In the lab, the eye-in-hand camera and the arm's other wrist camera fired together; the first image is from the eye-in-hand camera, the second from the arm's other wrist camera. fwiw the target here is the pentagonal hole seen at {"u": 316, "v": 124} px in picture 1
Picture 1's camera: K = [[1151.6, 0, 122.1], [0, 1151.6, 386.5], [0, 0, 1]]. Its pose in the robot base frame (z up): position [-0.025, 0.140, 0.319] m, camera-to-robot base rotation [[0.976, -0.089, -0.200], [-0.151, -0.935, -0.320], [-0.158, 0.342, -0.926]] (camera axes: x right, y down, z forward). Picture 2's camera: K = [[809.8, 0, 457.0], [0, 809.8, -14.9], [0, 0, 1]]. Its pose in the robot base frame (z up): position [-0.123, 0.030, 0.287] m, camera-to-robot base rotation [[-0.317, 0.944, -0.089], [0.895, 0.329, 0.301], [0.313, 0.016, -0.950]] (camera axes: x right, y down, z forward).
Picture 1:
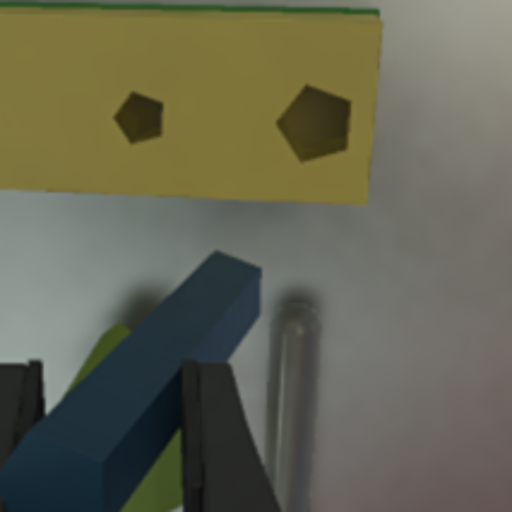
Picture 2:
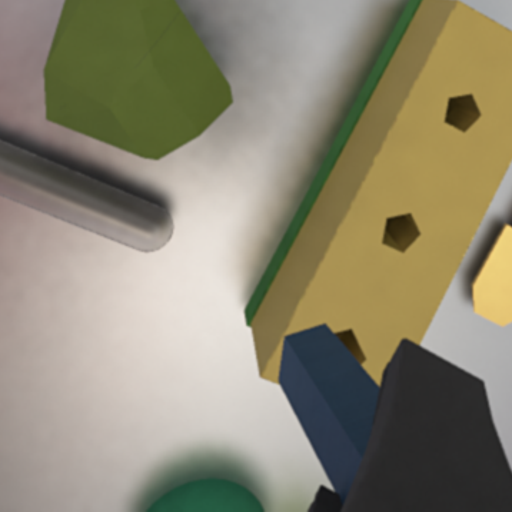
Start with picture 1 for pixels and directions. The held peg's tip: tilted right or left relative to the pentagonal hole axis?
right
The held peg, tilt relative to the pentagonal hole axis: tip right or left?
right
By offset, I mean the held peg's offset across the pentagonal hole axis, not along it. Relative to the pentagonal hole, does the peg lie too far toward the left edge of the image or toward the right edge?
It lies too far toward the left edge.
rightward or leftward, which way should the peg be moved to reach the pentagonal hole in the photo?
rightward
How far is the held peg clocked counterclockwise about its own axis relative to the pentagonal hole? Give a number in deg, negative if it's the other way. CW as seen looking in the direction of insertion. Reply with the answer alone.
1
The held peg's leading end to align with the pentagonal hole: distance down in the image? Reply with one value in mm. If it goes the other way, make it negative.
-25.3
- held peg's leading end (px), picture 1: (227, 289)
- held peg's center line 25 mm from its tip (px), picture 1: (195, 326)
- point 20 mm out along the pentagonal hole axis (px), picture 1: (315, 136)
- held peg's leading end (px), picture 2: (309, 358)
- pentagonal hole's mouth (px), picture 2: (336, 357)
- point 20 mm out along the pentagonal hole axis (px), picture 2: (349, 391)
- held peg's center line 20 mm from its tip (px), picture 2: (330, 388)
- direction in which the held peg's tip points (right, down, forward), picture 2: [-0.38, 0.12, 0.92]
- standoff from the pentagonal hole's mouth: 51.7 mm
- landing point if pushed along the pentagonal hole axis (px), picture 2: (284, 277)
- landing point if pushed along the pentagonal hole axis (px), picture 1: (243, 231)
